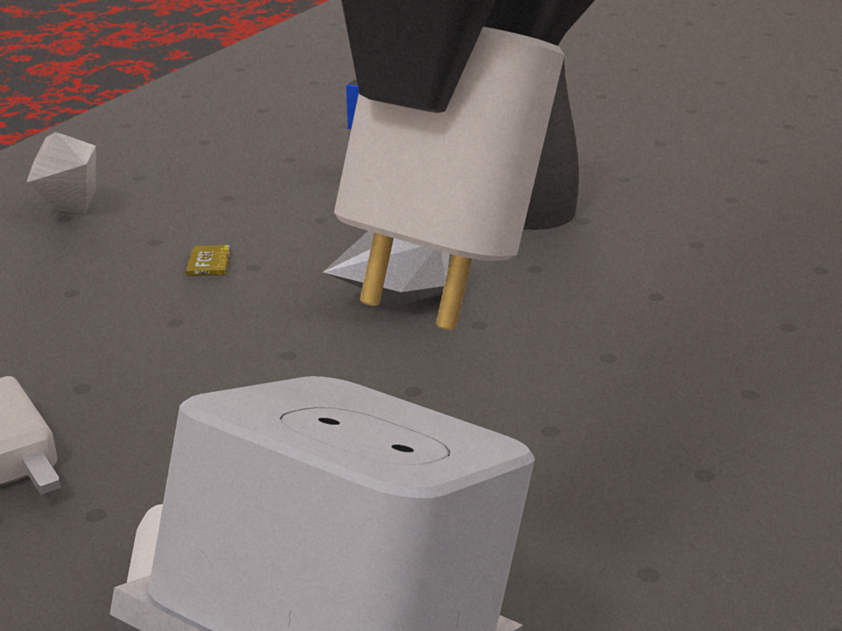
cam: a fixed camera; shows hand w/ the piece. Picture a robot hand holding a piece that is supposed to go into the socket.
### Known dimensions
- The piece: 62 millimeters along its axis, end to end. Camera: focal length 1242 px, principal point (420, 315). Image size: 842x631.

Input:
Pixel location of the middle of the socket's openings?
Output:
(365, 434)
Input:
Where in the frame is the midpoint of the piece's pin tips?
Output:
(406, 315)
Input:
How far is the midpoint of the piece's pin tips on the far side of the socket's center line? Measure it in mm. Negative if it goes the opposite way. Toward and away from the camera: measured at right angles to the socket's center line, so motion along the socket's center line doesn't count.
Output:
7.2
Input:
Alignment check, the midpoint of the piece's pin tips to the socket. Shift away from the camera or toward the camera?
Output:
toward
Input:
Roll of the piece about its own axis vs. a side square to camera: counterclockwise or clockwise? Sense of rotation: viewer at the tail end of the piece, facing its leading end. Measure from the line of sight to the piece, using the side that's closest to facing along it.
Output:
clockwise
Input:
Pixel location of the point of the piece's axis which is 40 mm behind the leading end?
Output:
(447, 131)
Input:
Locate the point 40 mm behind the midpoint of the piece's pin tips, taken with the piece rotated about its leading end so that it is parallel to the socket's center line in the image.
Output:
(444, 130)
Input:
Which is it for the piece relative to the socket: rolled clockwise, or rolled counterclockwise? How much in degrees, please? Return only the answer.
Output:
counterclockwise, 3 deg
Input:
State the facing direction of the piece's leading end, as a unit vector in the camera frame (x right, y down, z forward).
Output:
[-0.22, 0.96, 0.18]
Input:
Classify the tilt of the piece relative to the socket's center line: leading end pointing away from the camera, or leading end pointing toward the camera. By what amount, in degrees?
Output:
0 deg
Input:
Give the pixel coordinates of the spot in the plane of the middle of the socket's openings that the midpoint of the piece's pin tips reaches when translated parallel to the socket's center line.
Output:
(383, 429)
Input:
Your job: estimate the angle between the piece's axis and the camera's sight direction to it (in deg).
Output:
80 deg
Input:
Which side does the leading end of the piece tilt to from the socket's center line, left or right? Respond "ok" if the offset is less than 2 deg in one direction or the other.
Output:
ok
